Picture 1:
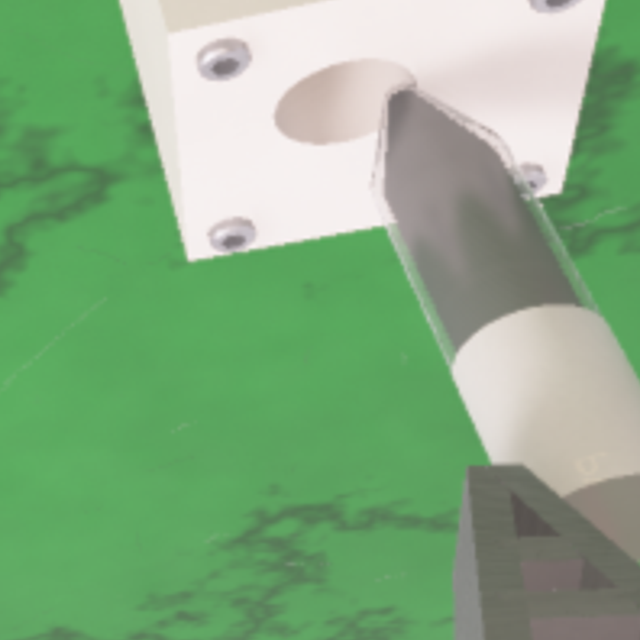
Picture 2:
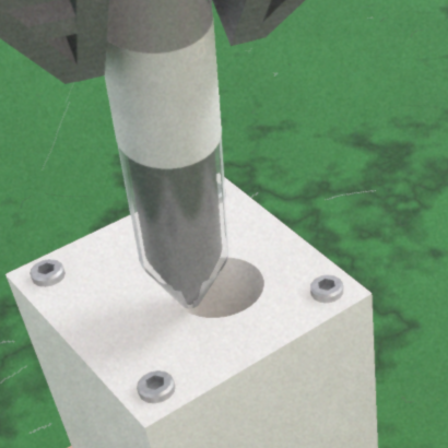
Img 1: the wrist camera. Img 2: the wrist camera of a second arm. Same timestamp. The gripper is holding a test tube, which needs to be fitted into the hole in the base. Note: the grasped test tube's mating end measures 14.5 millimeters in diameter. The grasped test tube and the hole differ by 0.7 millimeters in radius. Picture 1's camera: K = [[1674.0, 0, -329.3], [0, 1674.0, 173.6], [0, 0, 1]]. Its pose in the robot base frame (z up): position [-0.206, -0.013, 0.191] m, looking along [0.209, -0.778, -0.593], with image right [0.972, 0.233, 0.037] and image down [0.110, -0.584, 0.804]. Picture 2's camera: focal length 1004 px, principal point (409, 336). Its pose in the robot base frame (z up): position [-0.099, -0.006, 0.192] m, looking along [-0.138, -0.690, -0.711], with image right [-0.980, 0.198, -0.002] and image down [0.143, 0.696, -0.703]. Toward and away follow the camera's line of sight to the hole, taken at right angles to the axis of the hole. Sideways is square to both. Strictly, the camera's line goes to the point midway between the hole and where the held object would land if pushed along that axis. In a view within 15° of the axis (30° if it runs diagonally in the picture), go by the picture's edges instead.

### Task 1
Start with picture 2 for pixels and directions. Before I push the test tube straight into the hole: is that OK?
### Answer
Not yet. Tilt the test tube's back end 3 degrees left and 10 degrees farther from the camera, pivoting on its tip. Move the test tube 5 mm right and 3 mm farther from the camera. Then guide it straight in.
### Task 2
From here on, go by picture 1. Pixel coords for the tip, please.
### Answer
(400, 95)
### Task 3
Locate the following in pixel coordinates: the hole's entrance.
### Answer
(344, 103)
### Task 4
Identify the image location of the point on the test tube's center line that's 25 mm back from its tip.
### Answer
(479, 253)
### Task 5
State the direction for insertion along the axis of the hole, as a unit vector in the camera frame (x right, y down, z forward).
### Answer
[-0.04, -0.80, 0.59]
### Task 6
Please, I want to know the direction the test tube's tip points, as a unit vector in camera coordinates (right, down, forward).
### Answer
[-0.01, -0.68, 0.73]
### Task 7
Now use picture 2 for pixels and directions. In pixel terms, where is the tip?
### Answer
(190, 300)
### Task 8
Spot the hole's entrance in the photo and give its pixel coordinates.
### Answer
(219, 286)
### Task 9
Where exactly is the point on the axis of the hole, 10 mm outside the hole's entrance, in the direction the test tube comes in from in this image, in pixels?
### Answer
(211, 242)
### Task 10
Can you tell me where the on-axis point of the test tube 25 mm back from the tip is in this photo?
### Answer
(177, 199)
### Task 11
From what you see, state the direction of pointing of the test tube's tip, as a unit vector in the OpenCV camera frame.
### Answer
[-0.10, 0.58, 0.81]
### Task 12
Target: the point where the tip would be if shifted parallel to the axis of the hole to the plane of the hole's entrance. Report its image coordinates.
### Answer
(190, 302)
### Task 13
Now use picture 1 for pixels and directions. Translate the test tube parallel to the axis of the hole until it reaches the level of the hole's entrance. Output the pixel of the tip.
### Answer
(399, 91)
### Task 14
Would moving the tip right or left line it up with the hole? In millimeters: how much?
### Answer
6 mm left
